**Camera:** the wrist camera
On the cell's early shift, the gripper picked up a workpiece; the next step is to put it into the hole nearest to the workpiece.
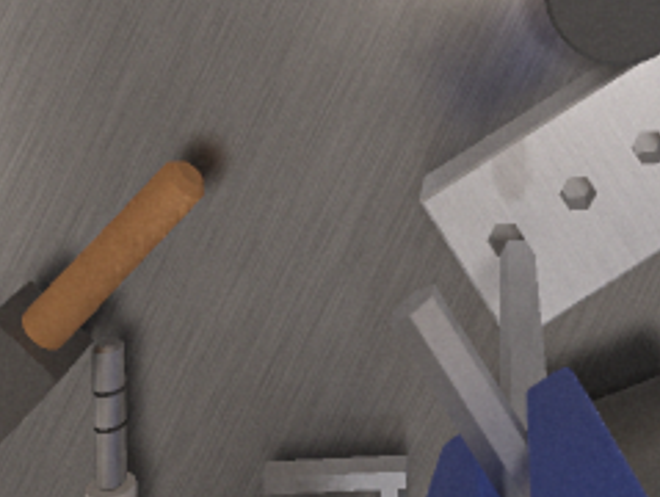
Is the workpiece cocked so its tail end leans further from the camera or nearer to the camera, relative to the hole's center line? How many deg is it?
0°
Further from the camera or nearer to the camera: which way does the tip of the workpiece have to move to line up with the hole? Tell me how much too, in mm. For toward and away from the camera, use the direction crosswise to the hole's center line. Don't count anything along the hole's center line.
0.6 mm nearer
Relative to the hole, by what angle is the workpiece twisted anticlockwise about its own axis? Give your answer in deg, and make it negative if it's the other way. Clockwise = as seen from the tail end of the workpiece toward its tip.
0
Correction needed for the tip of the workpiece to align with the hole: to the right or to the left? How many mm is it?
2.2 mm left
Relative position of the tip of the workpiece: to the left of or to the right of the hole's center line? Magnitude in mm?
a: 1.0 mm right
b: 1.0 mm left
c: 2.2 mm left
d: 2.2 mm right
d
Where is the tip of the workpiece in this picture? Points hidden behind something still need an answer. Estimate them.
(517, 255)
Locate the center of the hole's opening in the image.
(506, 239)
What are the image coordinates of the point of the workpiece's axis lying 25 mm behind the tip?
(519, 309)
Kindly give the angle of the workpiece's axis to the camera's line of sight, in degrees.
20
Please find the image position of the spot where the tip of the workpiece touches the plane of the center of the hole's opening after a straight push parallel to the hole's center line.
(516, 242)
